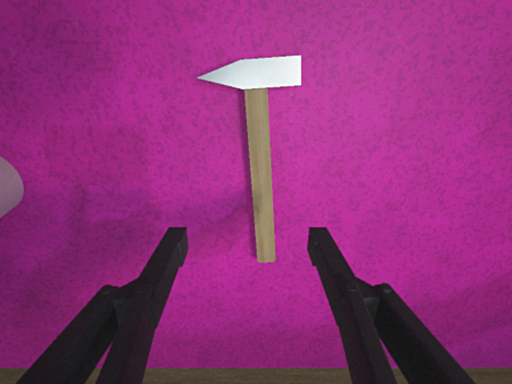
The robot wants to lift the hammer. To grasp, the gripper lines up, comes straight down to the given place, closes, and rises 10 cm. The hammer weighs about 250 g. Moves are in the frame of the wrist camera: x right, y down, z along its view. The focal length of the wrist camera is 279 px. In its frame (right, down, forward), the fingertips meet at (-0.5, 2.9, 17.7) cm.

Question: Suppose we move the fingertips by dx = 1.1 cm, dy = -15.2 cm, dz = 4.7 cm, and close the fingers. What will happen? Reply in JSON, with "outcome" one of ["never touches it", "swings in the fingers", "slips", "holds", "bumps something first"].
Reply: {"outcome": "never touches it"}

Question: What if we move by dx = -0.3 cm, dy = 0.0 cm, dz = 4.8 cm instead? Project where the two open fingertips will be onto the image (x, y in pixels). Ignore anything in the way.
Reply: (198, 228) and (293, 228)

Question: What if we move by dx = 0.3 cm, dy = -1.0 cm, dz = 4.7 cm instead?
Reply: (206, 216) and (300, 216)

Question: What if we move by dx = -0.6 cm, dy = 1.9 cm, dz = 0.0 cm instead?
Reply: (177, 267) and (297, 267)

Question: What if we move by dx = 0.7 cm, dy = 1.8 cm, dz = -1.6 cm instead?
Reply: (193, 274) and (324, 273)

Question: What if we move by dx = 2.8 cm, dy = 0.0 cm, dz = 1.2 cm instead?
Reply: (234, 235) and (346, 235)

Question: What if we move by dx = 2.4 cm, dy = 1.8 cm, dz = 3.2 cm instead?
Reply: (231, 255) and (332, 254)

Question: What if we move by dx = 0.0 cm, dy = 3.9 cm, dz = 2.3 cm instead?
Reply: (195, 287) and (301, 286)

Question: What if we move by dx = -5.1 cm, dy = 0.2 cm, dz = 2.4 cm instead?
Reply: (125, 236) and (231, 236)
